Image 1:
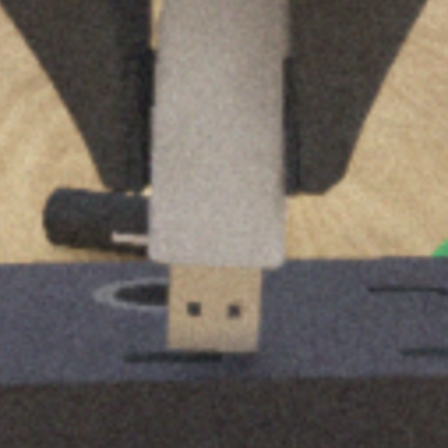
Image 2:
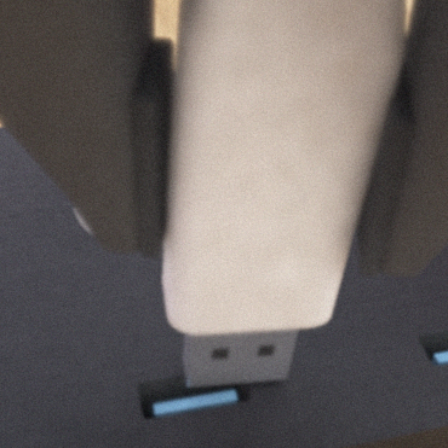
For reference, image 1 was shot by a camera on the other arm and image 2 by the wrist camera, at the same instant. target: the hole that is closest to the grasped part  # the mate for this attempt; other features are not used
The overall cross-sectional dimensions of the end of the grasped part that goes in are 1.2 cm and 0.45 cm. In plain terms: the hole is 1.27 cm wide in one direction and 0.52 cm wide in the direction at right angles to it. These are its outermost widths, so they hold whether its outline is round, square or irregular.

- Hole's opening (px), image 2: (194, 391)
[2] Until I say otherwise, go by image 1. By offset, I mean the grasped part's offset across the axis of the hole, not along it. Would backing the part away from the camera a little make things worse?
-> Yes
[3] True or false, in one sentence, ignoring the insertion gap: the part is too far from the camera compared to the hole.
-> True, it is too far from the camera.
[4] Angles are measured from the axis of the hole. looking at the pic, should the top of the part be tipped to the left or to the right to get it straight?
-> left
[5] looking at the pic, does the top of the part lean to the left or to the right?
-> right
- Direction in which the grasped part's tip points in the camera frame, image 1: [-0.05, 0.98, 0.17]
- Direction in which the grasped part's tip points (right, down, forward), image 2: [-0.15, 0.77, 0.62]
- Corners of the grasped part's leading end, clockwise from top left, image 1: (168, 342), (257, 346), (257, 354), (166, 350)
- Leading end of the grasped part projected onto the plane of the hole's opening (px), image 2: (234, 372)
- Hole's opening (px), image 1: (173, 357)
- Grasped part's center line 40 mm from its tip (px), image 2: (285, 60)
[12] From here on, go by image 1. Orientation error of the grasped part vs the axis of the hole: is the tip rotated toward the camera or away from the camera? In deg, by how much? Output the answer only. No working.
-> Toward, 1 degree
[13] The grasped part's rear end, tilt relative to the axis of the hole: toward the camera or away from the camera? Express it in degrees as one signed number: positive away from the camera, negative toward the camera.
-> +1
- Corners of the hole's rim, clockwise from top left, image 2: (136, 383), (241, 365), (252, 400), (143, 420)
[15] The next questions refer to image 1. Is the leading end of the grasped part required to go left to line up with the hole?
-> Yes
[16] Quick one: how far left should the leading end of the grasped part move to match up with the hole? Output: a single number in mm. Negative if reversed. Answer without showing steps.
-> +5
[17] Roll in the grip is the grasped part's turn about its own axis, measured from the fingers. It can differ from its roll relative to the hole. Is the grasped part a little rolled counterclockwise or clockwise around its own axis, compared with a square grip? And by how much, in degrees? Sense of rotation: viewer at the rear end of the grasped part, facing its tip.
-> Counterclockwise, 15 degrees
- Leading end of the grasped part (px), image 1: (212, 348)
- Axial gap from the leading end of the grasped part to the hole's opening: 1 mm
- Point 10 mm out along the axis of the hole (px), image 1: (172, 282)
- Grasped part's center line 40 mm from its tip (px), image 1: (226, 44)
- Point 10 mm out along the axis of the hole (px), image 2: (196, 335)
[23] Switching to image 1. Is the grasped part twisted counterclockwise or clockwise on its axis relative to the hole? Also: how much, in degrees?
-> Clockwise, 4 degrees
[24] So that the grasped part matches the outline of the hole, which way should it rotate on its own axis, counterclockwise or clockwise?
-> Counterclockwise
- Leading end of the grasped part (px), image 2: (234, 369)
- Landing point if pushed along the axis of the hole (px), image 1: (212, 353)
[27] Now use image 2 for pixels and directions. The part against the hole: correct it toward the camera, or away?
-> toward the camera
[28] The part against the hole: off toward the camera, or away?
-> away
